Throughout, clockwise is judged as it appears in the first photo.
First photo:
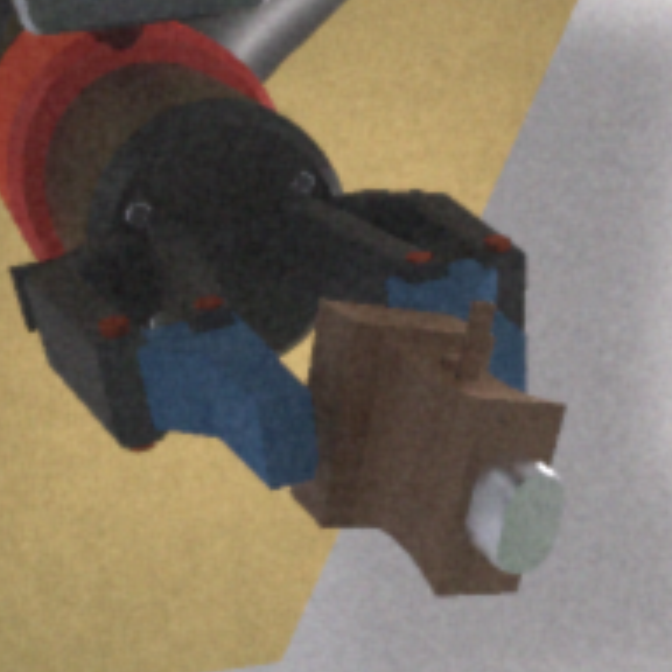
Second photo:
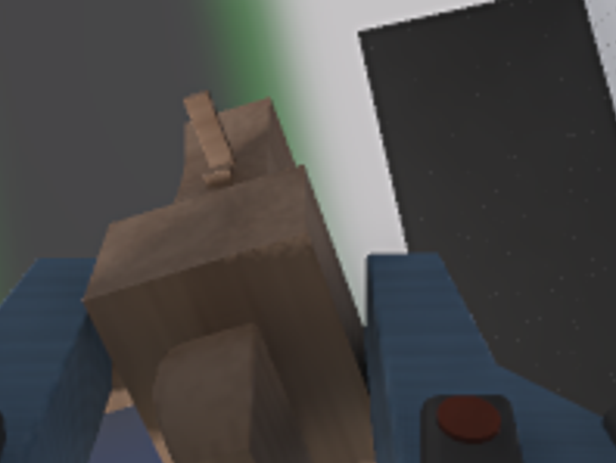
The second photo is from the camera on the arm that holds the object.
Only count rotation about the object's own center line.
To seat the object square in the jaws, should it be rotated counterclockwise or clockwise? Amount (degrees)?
counterclockwise, 18°
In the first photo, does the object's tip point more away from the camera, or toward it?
toward
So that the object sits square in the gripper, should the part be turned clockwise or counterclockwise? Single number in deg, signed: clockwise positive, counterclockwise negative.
-18
